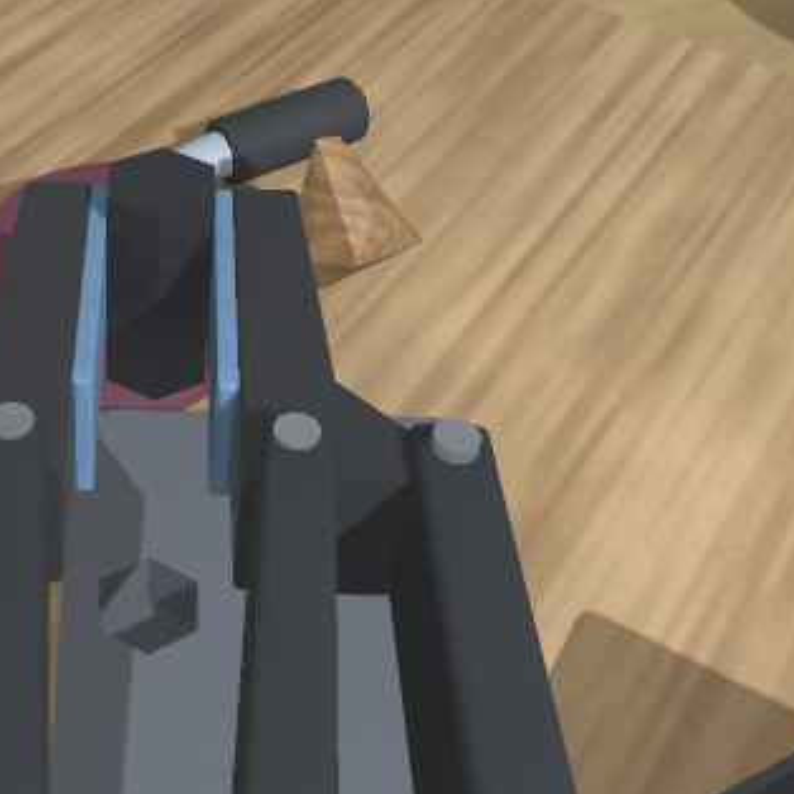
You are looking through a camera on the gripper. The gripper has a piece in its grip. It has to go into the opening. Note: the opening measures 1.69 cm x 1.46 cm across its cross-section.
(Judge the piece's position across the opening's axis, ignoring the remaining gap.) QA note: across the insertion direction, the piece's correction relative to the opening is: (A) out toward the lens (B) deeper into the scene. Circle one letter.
A

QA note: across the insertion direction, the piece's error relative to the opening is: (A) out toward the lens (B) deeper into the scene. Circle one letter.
B

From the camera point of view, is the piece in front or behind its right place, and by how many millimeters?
Behind, 6 mm

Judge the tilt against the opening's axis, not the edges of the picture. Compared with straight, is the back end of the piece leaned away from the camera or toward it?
Away from the camera
